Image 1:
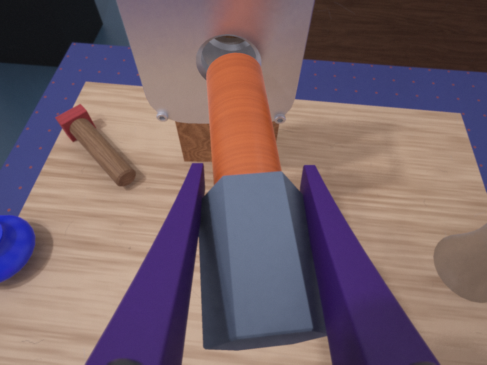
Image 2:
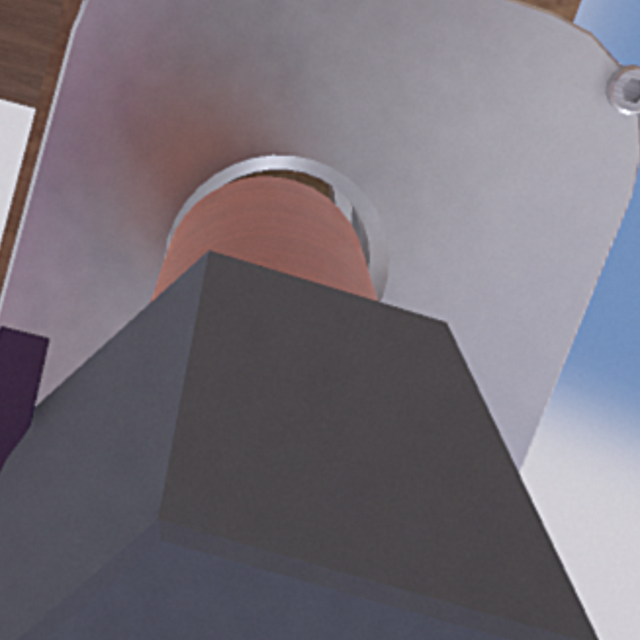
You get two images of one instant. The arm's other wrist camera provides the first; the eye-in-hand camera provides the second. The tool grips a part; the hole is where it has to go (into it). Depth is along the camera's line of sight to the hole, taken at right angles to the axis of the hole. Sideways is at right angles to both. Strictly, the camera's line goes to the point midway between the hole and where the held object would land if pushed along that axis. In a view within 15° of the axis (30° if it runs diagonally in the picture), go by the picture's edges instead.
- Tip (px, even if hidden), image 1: (233, 73)
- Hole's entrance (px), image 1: (228, 63)
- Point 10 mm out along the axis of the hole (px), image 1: (227, 80)
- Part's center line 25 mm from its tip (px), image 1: (240, 120)
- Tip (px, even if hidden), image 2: (264, 270)
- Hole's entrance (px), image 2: (277, 267)
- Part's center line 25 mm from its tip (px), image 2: (264, 336)
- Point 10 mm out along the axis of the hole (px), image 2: (287, 292)
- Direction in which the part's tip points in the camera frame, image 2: [0.01, -0.27, 0.96]
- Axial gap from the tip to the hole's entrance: 5 mm
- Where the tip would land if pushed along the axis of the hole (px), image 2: (260, 258)
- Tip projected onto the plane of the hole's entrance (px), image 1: (234, 64)
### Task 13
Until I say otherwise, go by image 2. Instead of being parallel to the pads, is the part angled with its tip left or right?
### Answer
Right
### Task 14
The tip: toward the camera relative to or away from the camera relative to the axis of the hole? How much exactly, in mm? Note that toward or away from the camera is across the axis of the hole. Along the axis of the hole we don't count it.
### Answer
2 mm toward
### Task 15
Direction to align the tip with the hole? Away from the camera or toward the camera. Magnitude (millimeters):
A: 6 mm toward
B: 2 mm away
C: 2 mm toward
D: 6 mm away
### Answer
B
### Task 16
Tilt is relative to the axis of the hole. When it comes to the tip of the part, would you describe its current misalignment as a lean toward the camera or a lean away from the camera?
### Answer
Away
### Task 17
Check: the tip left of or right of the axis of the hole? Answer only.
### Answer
Left
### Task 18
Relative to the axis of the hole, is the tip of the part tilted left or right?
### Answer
Right
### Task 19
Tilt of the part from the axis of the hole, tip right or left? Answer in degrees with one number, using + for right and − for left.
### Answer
5
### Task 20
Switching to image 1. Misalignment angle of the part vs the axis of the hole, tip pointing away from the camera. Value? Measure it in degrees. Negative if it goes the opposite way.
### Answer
0
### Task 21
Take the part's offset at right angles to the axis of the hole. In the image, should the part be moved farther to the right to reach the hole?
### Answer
No
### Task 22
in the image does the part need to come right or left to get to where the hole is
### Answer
left
